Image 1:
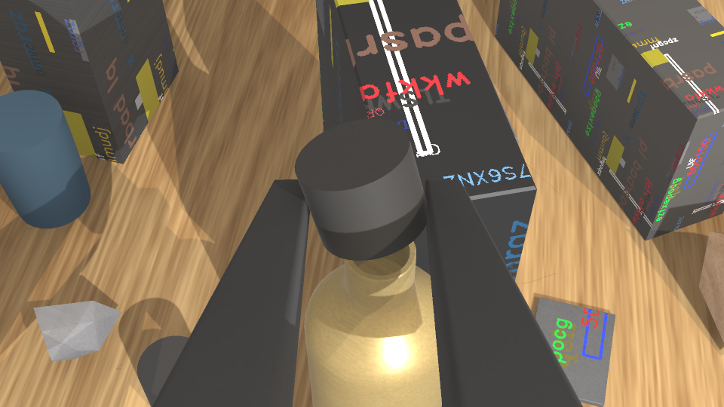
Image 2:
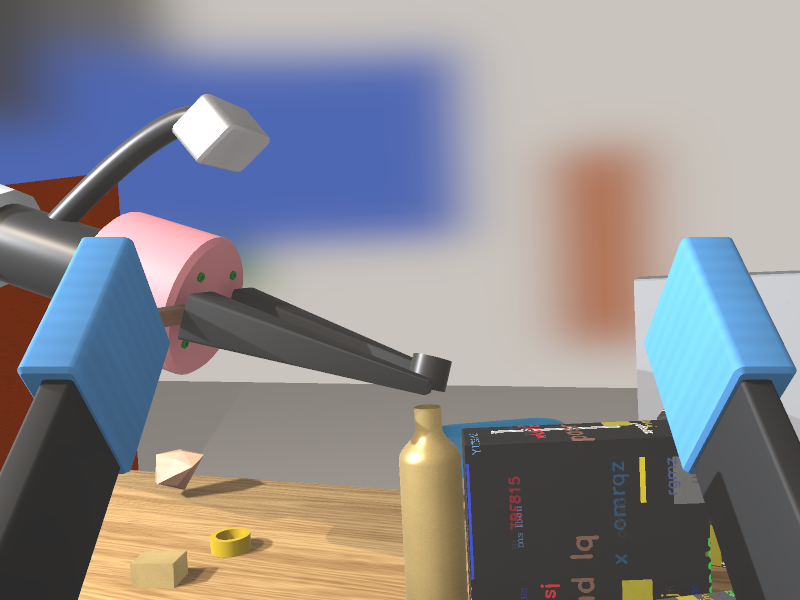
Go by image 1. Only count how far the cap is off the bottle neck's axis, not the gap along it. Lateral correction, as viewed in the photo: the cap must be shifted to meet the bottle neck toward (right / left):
Right

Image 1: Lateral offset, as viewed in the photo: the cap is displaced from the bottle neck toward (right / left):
Left

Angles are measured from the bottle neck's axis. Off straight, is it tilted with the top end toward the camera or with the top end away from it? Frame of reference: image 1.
Top away

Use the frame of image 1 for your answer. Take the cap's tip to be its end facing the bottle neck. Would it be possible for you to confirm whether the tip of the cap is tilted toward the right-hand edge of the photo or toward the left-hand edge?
It is tilted toward the right-hand edge.

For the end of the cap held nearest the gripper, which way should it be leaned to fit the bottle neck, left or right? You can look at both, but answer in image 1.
right

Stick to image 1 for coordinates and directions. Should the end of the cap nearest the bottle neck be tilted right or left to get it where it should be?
left

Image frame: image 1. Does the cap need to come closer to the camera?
No.
